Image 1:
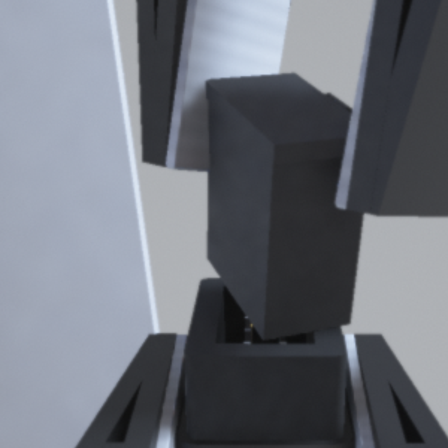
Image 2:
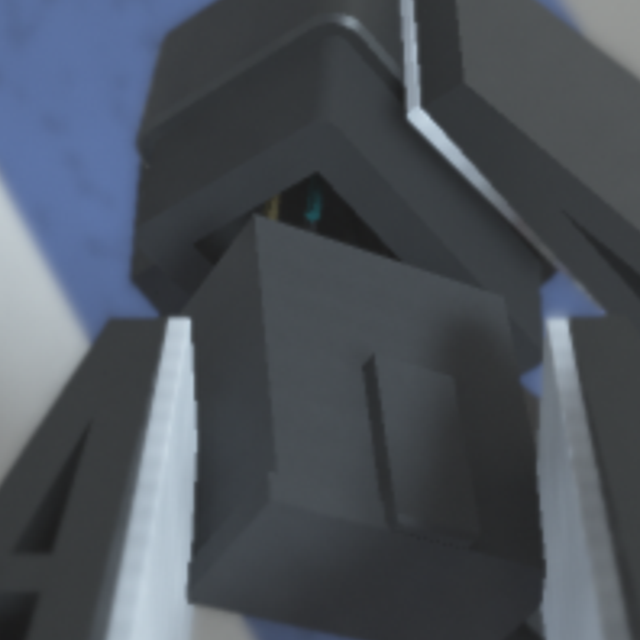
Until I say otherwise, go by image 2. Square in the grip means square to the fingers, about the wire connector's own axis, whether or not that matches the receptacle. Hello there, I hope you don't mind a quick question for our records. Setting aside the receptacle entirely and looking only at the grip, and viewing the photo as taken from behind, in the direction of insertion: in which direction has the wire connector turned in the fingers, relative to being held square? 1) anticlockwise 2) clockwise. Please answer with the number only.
2

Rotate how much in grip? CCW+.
+31.1°

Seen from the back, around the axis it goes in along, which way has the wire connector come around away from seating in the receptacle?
Counterclockwise

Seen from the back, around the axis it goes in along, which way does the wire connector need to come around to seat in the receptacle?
Clockwise

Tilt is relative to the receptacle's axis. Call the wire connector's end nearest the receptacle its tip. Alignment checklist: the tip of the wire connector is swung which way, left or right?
left

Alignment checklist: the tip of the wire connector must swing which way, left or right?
right

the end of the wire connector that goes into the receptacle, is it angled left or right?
left

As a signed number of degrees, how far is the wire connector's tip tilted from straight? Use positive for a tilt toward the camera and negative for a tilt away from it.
+7.0°

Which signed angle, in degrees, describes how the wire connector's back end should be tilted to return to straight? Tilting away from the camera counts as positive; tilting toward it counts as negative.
-7.0°

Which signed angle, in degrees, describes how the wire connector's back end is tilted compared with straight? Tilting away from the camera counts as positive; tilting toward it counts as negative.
+7.0°

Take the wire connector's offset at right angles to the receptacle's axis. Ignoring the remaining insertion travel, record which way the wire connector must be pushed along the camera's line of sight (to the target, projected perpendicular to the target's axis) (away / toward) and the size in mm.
Away, 1.7 mm
